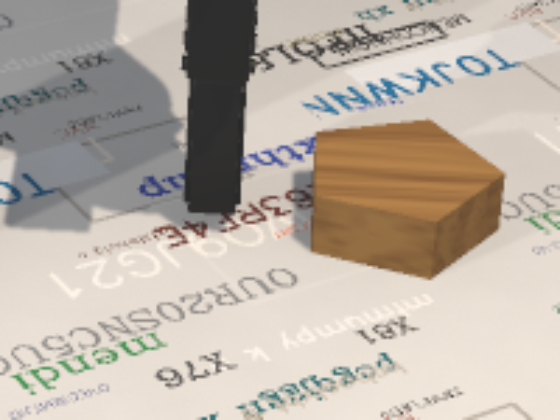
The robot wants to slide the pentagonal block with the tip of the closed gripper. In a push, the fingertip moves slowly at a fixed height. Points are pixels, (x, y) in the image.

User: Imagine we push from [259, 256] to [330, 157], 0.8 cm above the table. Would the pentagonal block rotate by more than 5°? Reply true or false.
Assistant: true
